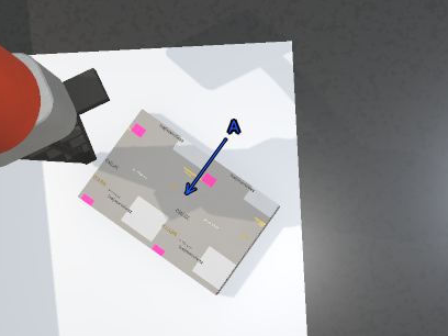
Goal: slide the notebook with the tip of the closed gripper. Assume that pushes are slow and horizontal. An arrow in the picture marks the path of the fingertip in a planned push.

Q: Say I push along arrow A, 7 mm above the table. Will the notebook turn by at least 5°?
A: No
